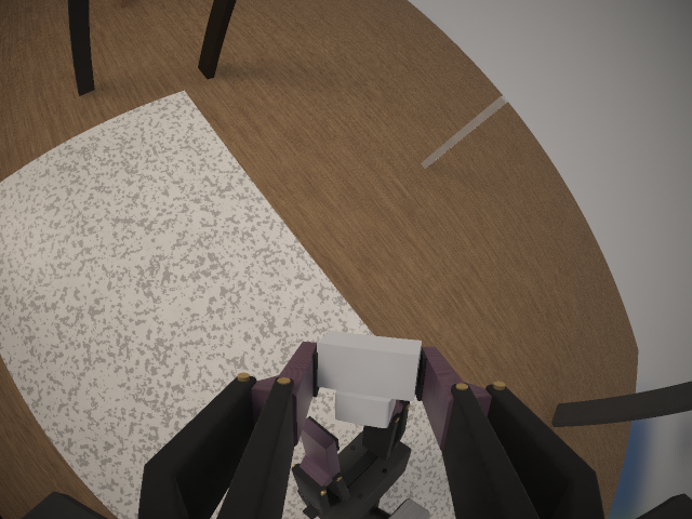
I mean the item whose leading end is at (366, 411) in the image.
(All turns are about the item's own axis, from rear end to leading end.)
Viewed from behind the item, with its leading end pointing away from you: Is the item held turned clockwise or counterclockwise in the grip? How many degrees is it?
Clockwise, 14°
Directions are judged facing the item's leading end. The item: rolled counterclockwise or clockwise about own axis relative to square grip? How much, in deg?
Counterclockwise, 14°
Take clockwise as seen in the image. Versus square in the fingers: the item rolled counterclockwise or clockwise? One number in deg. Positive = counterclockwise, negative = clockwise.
-14
